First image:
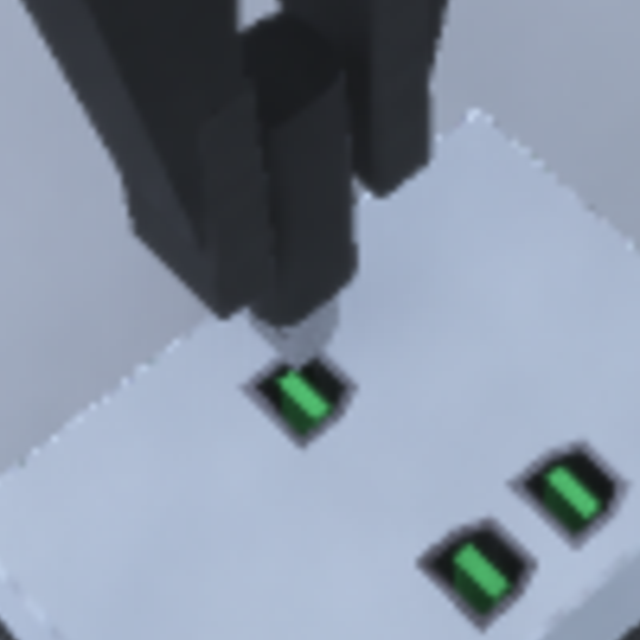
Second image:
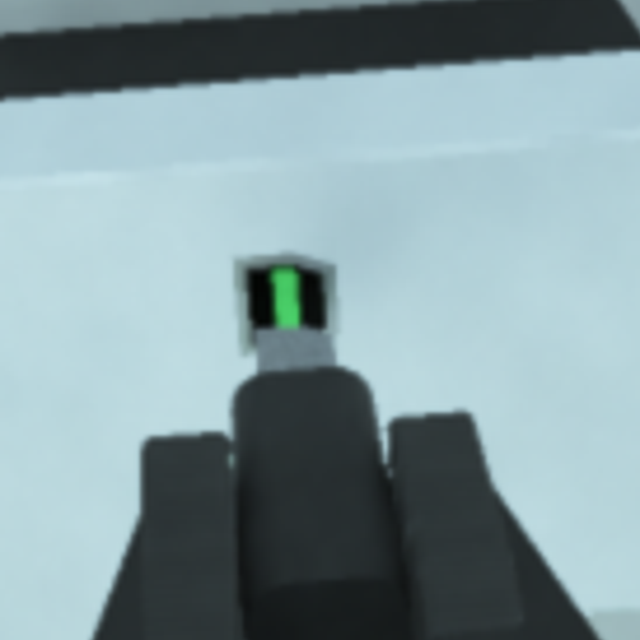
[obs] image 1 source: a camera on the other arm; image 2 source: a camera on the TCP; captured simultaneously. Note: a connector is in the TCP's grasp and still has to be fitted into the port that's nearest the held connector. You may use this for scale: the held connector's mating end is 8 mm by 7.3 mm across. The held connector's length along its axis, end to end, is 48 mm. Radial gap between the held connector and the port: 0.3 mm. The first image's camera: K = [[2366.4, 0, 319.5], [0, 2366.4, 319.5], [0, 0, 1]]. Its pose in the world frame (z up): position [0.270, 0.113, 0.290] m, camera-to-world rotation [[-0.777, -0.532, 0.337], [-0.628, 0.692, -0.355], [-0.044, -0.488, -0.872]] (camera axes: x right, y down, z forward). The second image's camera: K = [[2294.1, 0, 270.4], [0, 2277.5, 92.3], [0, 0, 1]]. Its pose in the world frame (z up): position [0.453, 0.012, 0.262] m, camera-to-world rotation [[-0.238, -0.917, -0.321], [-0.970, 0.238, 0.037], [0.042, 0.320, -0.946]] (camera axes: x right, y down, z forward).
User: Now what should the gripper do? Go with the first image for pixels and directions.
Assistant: It's lined up and straight, so guide it straight in.
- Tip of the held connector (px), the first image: [297, 328]
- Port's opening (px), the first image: [304, 391]
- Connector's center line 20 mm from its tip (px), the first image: [287, 232]
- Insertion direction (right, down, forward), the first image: [0.04, 0.49, 0.87]
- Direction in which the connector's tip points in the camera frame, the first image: [0.04, 0.49, 0.87]
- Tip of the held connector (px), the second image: [295, 363]
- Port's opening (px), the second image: [287, 303]
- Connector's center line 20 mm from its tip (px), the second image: [308, 462]
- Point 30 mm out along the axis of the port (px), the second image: [303, 440]
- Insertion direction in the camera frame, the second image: [-0.04, -0.32, 0.95]
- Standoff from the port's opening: 14.5 mm
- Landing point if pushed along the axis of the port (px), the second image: [288, 301]
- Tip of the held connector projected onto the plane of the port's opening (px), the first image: [304, 389]

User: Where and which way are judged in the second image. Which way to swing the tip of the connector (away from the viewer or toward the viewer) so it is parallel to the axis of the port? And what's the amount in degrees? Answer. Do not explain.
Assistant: 0.0°
